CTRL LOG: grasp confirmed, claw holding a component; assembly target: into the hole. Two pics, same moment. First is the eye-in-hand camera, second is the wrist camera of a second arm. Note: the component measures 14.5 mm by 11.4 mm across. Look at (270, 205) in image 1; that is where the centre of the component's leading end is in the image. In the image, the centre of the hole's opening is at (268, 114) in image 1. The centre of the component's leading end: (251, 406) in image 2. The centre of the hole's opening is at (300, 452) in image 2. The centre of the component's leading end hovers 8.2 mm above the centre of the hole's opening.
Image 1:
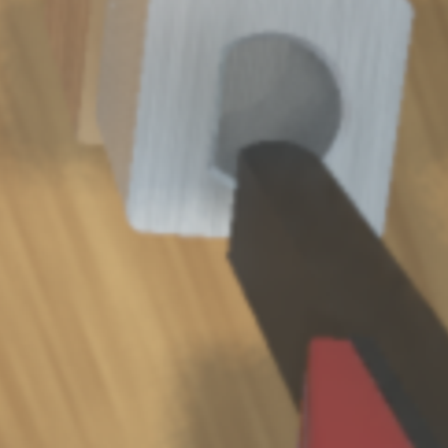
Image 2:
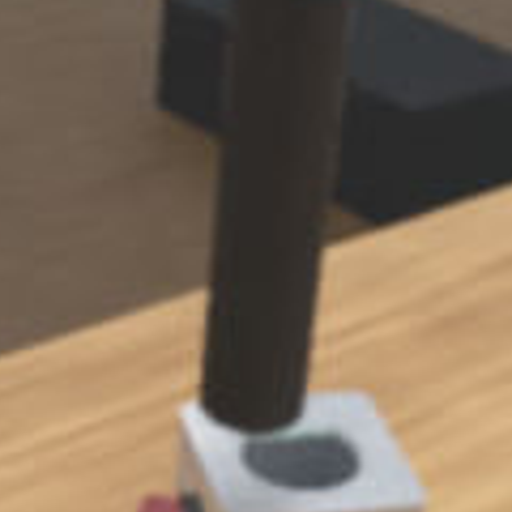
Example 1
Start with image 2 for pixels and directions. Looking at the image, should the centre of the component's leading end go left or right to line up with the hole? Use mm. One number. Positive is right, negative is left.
7.5

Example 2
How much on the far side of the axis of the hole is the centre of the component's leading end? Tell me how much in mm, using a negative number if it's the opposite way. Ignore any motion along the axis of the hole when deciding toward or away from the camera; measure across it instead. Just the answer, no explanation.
-2.5

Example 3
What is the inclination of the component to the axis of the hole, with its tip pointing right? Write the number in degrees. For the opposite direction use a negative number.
0
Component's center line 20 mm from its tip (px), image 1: (305, 265)
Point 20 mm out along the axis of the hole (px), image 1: (301, 162)
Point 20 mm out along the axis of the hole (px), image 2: (316, 328)
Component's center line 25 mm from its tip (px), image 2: (268, 242)
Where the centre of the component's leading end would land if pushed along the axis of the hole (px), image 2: (245, 456)
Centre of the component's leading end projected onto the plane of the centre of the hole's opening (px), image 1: (258, 184)
